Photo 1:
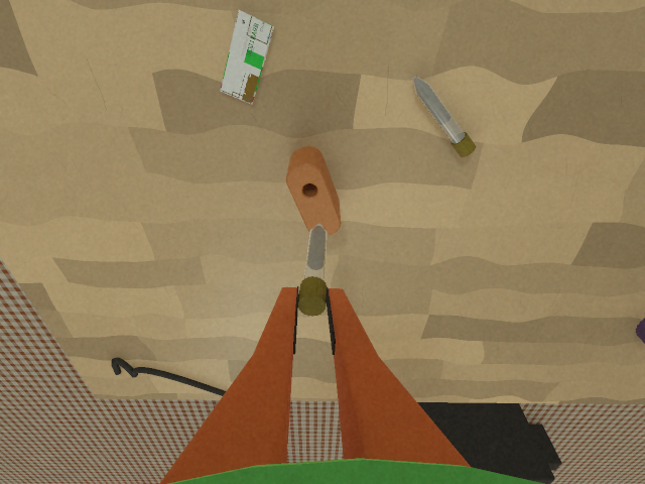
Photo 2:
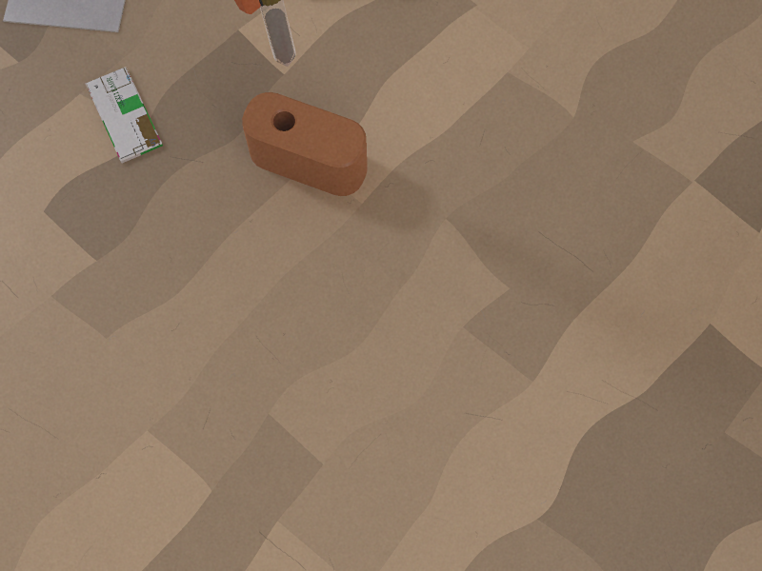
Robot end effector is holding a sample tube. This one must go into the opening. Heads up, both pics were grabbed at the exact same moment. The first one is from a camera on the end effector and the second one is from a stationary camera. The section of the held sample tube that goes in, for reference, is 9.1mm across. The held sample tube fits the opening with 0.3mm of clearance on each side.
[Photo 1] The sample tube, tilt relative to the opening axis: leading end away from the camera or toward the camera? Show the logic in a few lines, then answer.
Leading end at (319, 225)
50 mm back along its center line: (313, 285)
If it were straight, that would be at (318, 288)
The difference has a component of 2.7 px toward the camera
At about 1.72 px/mm, that's 2.7 / 1.72 = 1.6 mm
Its rear end leans asin(1.6 / 50) = 2° that way, so its leading end points away from the camera
=> Away
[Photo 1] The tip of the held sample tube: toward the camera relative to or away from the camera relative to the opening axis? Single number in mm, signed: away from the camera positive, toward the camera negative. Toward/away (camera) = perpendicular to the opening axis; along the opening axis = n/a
0.1
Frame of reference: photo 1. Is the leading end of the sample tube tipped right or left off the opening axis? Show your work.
Leading end at (319, 225)
50 mm back along its center line: (313, 285)
If it were straight, that would be at (318, 288)
The difference has a component of 4.8 px left
At about 2.34 px/mm, that's 4.8 / 2.34 = 2.1 mm
Its rear end leans asin(2.1 / 50) = 2° that way, so its leading end points right
=> Right
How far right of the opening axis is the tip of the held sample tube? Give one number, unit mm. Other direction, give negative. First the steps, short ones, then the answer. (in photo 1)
Leading end at (319, 225), opening at (310, 191)
Gap along the axis ≈ 39.6 mm
Pushed straight in, it lands at (319, 191)
Its miss has a component of 9.8 px right
Scale that way ≈ 1.56 px/mm
Offset = 9.8 / 1.56 = 6.3 mm
=> 6.3
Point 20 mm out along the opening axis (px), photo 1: (308, 206)
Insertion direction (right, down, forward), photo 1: [0.00, -0.59, 0.81]
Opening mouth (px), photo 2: (284, 120)
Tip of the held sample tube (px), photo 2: (287, 64)
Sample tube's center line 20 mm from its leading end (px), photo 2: (280, 37)
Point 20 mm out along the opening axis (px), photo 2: (280, 97)
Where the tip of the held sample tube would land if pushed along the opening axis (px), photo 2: (294, 111)
